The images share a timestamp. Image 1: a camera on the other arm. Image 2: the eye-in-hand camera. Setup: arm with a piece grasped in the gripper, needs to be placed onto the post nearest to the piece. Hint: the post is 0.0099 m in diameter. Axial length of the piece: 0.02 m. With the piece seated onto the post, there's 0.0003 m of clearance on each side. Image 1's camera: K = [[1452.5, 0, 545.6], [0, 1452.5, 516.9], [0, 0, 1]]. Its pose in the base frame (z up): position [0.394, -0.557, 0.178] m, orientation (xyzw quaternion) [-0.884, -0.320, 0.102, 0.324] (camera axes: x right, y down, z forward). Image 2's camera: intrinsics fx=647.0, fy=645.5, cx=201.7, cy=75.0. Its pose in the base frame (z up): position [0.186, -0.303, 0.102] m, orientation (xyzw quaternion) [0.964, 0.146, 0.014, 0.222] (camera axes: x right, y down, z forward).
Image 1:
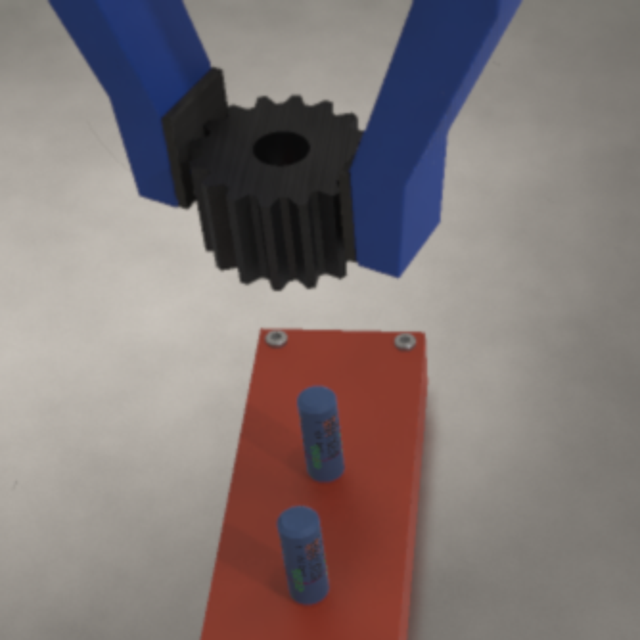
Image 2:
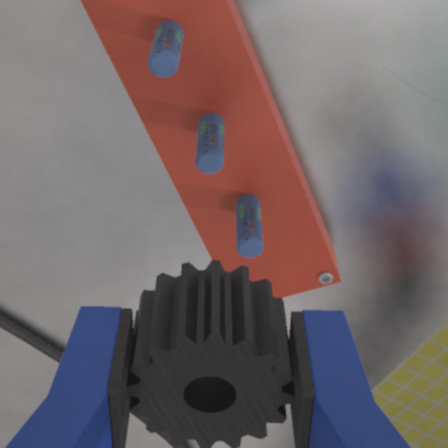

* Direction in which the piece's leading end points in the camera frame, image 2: [0.02, -0.43, 0.90]
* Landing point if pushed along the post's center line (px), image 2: [216, 138]
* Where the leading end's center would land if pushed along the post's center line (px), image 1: [327, 492]
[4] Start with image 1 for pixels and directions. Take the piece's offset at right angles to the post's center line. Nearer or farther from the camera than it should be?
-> farther
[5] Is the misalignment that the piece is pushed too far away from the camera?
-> Yes
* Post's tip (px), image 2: [209, 163]
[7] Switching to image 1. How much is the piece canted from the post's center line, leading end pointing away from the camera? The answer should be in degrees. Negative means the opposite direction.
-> 1
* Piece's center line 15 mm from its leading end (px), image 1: [284, 170]
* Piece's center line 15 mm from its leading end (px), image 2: [210, 374]
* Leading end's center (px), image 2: [210, 317]
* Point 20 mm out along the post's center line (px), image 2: [207, 199]
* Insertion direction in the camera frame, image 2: [0.04, -0.43, 0.90]
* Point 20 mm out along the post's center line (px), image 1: [288, 461]
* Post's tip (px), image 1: [297, 518]
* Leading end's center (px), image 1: [291, 232]
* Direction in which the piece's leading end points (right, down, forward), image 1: [-0.04, 0.63, 0.77]
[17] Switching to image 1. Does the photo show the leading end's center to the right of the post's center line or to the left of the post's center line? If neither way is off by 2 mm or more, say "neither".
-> Right
